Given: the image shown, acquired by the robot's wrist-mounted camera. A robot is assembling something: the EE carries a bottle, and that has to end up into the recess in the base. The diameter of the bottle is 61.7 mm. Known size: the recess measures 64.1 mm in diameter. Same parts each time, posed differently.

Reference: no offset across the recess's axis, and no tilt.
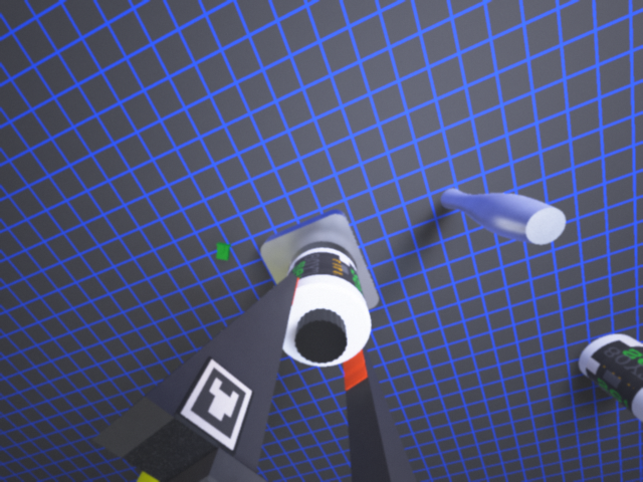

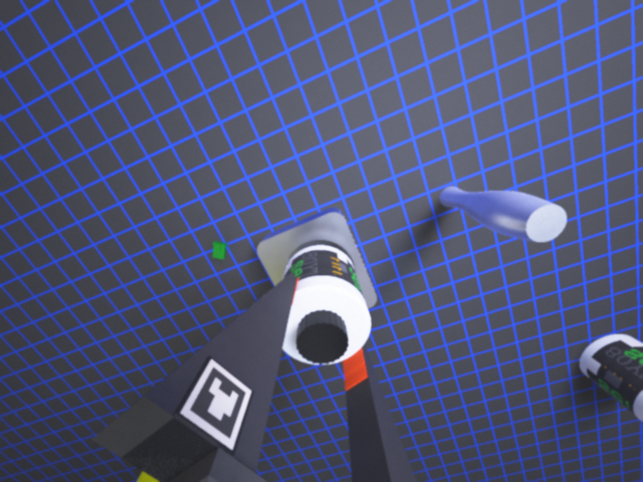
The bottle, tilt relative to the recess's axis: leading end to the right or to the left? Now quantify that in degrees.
3° left

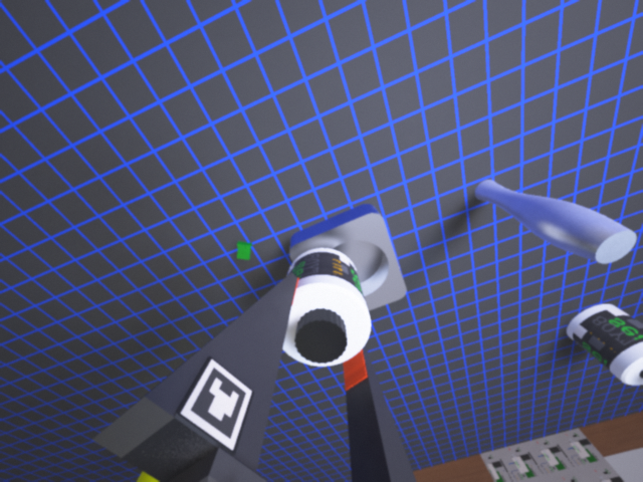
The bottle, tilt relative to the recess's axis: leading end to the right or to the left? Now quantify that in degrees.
3° right

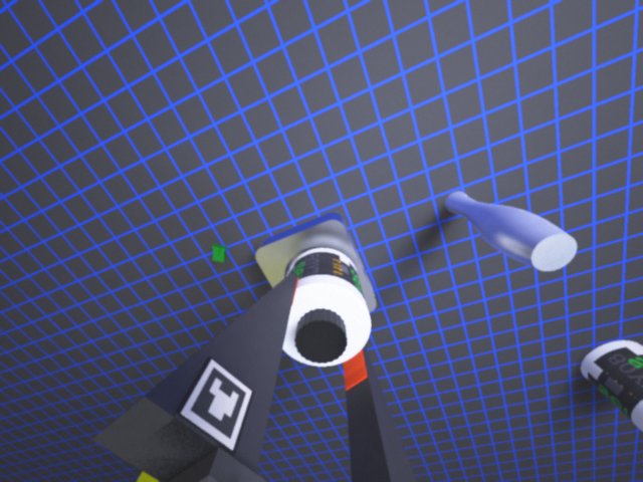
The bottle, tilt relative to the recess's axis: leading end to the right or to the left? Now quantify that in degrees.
1° left

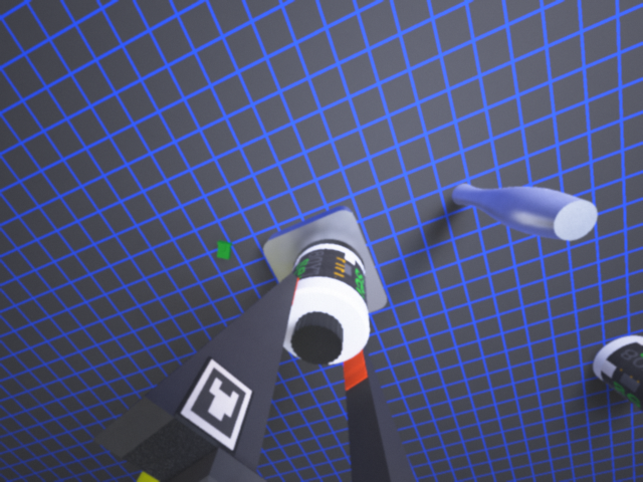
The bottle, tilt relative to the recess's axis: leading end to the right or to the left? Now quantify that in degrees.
6° right

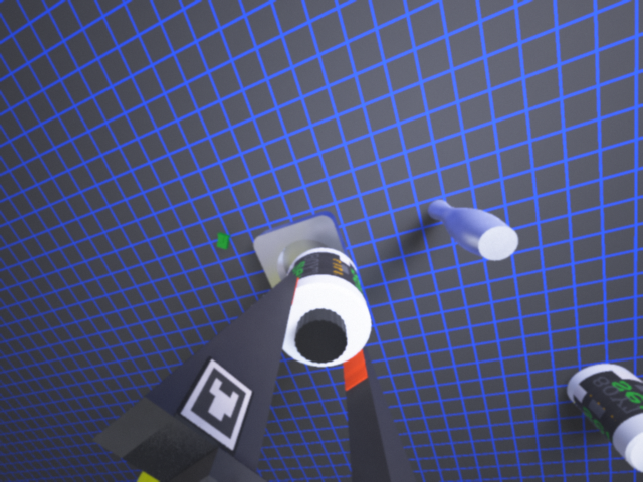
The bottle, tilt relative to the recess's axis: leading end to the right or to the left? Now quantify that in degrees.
6° left

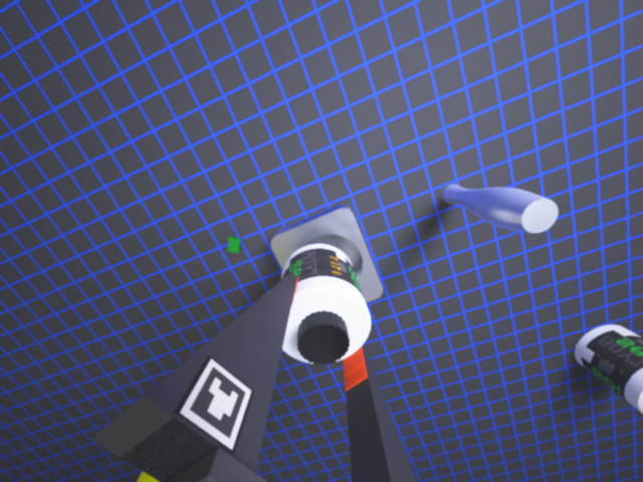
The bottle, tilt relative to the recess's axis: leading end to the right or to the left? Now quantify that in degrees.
4° left

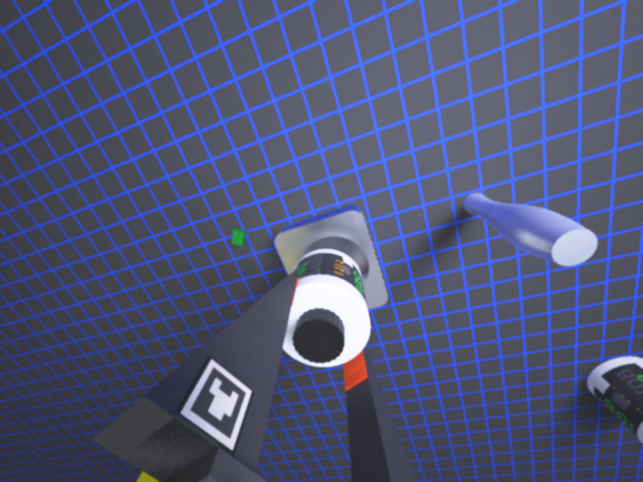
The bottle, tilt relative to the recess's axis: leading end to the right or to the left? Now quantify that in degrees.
0°
